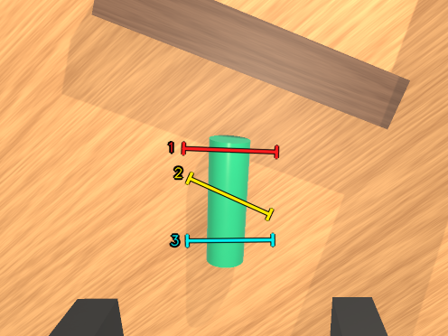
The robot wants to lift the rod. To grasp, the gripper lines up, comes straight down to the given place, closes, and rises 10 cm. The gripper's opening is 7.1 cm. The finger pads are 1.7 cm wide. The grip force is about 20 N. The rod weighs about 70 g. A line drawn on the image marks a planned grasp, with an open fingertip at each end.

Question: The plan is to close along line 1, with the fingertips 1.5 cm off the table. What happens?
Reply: It's held firmly, and lifts cleanly.
